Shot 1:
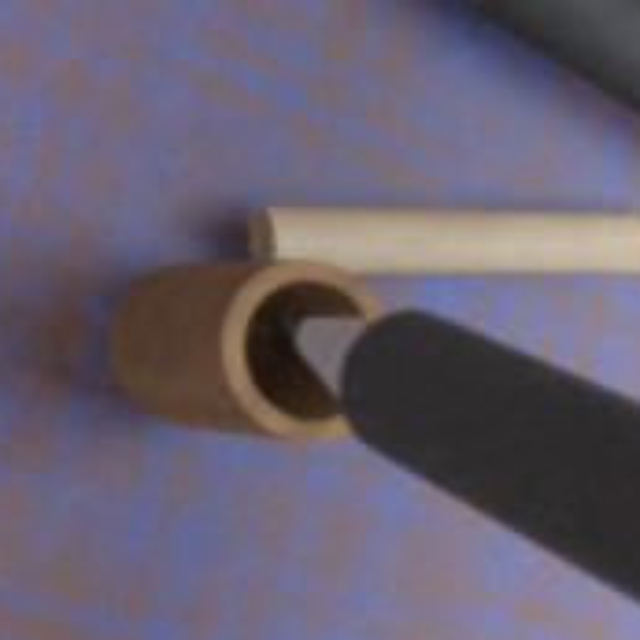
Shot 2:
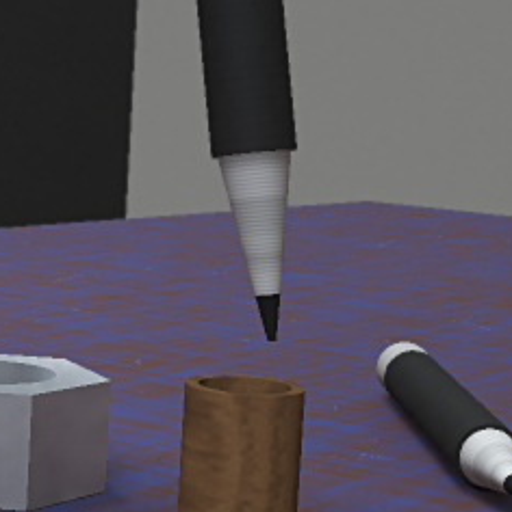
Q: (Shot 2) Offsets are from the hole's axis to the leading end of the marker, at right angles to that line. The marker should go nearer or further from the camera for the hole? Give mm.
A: Nearer, 4 mm.
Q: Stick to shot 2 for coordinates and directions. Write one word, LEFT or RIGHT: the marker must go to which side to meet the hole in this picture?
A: LEFT
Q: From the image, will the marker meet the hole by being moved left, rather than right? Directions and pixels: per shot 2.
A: Yes
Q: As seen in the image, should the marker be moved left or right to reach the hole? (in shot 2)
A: Left
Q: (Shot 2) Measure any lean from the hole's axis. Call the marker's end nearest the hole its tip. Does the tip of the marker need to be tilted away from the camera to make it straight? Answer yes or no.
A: yes
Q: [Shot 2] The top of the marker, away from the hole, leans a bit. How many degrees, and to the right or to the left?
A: 9° to the left
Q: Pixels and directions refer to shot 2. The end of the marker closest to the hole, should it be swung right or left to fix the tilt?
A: It should be swung left.
